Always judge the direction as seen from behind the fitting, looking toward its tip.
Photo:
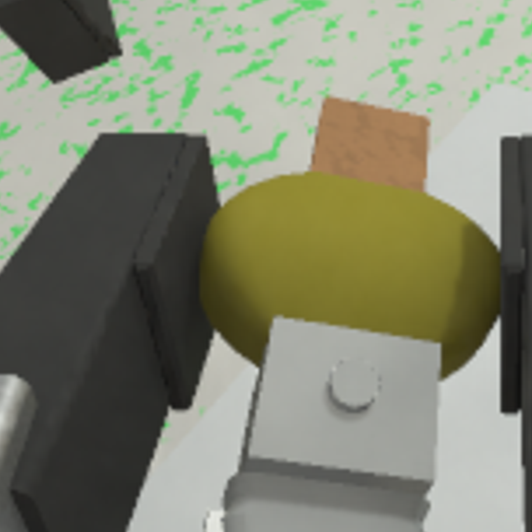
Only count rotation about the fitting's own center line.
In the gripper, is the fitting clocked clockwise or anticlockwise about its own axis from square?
Clockwise
